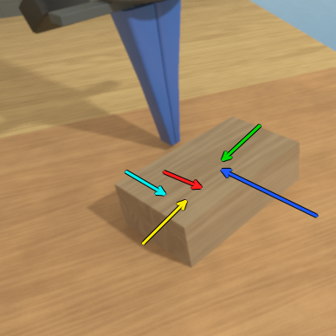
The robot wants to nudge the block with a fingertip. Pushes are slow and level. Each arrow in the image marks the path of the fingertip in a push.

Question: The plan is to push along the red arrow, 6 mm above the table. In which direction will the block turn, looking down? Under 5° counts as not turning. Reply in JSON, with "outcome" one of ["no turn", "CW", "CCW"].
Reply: {"outcome": "no turn"}
